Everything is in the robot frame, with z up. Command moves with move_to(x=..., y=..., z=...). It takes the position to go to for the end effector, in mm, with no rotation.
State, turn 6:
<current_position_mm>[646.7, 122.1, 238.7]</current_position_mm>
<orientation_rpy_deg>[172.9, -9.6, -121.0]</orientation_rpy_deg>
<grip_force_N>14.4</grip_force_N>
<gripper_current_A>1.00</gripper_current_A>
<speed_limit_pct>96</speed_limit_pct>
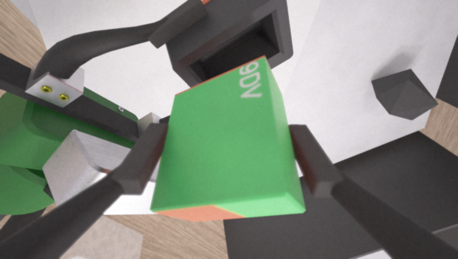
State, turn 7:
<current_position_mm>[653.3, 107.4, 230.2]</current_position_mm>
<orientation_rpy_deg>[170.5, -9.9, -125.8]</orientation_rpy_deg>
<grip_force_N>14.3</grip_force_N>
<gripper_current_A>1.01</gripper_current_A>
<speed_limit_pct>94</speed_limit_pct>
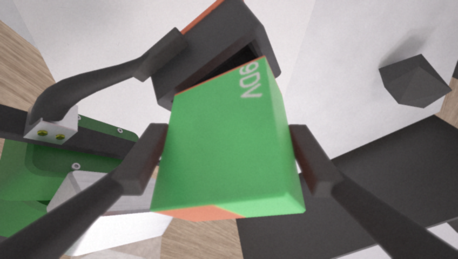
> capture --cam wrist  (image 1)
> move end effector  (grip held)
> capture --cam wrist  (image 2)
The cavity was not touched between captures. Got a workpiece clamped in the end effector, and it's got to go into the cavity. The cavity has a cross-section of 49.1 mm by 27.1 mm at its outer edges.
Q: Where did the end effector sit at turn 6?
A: [646.7, 122.1, 238.7]

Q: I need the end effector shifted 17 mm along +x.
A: move_to(x=670.3, y=107.4, z=230.2)

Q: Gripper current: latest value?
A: 1.01 A
